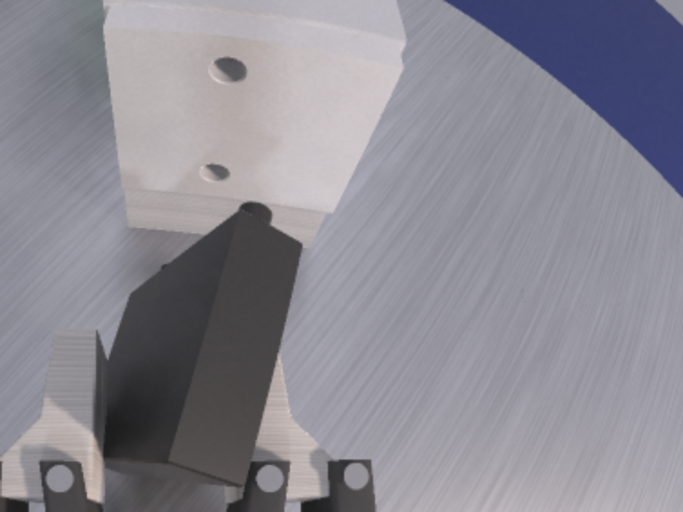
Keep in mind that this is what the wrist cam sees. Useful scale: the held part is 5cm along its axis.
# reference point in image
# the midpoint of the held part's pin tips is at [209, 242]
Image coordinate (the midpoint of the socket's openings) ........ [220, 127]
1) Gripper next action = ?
Tilt the held part's rear end 10° right, pivoting on its leading end. Twist it 24° counterclockwise, as seen from its rear end. Move the held part 3.3 mm closer to the camera. Then guide it straight in.

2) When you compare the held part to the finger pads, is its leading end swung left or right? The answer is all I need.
Right

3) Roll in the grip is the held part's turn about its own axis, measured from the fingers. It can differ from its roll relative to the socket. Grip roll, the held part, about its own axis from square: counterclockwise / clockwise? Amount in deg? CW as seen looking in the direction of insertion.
Clockwise, 24°

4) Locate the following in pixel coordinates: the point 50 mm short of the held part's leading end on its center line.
[141, 470]

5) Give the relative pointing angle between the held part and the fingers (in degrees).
16°

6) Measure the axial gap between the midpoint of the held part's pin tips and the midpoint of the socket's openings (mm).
30.6 mm

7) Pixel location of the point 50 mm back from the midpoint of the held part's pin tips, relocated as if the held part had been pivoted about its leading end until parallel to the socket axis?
[184, 478]

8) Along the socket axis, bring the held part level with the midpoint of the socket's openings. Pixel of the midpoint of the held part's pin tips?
[220, 136]

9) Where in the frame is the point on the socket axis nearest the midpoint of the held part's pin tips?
[210, 235]
